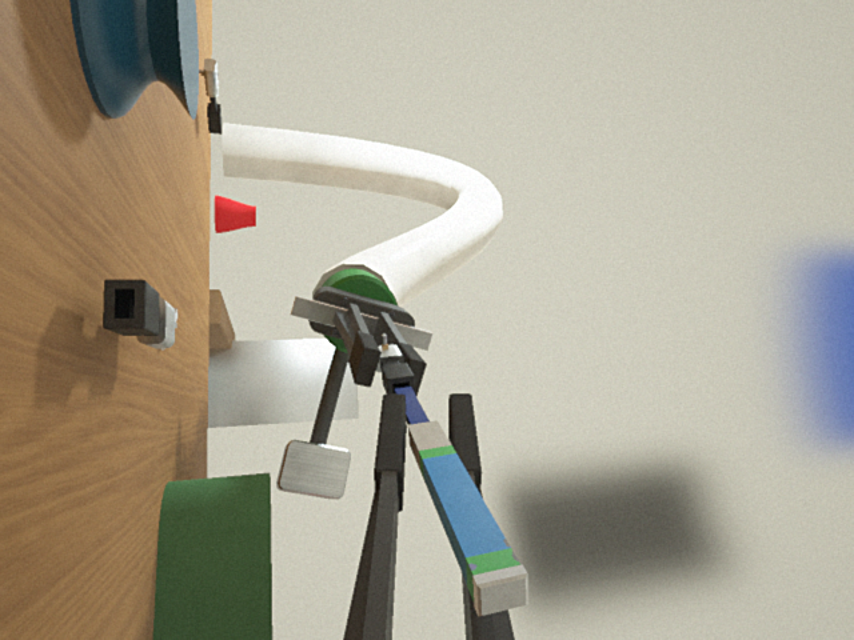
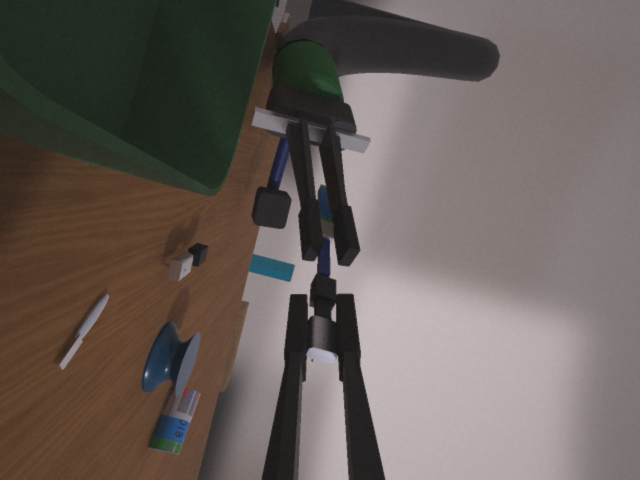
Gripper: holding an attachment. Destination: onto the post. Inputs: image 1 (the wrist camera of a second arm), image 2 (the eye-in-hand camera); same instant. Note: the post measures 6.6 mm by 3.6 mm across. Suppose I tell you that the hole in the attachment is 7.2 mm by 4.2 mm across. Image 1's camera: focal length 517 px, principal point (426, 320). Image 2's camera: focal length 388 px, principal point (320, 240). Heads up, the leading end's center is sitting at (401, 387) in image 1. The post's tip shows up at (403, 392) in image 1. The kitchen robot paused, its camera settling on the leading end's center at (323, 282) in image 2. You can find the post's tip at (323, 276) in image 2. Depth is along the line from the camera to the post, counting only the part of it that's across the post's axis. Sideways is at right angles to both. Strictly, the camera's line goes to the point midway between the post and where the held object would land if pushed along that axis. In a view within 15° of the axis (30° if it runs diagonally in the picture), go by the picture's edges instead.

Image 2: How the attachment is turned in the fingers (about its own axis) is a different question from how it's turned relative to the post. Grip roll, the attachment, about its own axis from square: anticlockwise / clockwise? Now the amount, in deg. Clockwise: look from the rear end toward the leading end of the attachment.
clockwise, 22°
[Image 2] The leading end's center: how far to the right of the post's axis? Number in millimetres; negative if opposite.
0
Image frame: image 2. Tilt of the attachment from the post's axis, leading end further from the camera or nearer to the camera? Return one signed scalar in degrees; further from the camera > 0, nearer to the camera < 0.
0
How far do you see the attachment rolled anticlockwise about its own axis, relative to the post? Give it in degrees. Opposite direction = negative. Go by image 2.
0
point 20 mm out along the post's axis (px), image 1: (395, 375)
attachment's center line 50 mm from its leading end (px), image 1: (384, 352)
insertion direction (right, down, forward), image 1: [0.22, 0.23, -0.95]
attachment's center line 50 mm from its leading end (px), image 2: (321, 354)
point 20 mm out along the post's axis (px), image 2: (322, 300)
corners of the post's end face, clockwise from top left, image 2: (319, 271), (330, 275), (327, 280), (316, 276)
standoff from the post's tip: 5 mm
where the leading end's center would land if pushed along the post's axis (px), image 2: (323, 276)
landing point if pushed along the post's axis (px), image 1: (403, 391)
